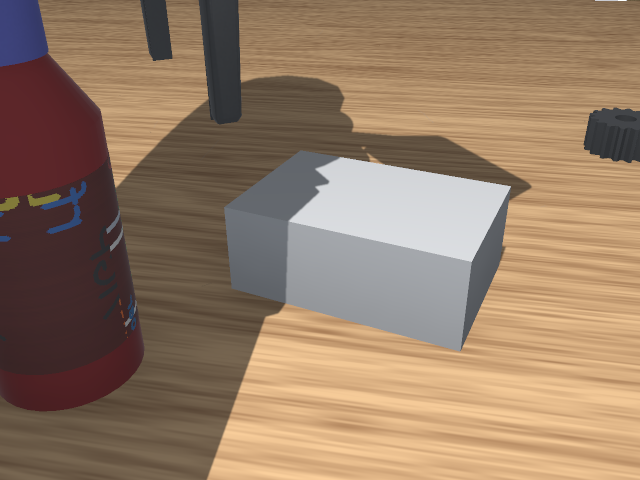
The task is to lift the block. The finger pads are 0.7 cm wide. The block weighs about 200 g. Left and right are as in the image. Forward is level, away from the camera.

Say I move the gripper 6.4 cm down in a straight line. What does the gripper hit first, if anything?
Nothing
